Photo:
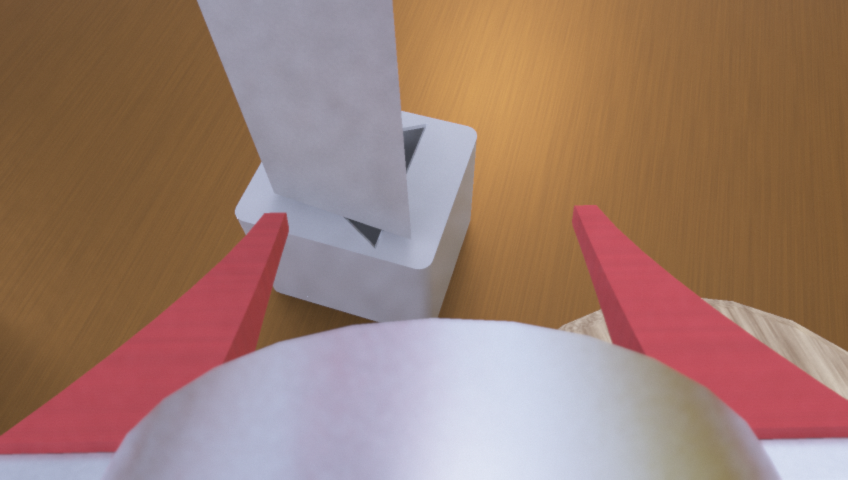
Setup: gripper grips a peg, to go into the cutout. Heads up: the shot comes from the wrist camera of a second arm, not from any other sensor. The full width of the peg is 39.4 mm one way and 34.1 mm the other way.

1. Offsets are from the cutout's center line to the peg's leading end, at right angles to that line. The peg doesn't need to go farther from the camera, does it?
Yes, it does.
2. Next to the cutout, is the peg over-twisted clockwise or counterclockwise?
counterclockwise
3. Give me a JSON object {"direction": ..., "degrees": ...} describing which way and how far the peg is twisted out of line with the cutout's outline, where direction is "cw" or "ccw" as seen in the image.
{"direction": "ccw", "degrees": 25.8}
